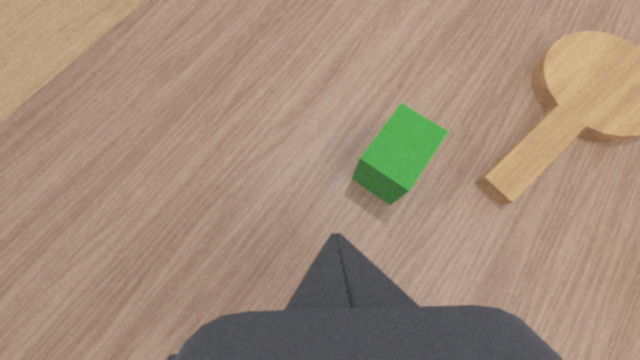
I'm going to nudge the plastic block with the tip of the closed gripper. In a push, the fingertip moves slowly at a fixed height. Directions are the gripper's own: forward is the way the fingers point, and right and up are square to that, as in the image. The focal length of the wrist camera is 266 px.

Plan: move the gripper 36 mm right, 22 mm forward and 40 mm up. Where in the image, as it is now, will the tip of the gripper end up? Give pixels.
(387, 171)

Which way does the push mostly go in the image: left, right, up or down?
up

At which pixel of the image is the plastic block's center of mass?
(394, 157)

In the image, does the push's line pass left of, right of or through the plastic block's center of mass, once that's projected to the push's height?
Through it

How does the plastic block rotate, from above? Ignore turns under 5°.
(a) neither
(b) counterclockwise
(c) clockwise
a

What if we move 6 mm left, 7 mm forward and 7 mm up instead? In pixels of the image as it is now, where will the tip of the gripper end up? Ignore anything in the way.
(326, 227)

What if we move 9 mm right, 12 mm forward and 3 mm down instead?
(348, 239)
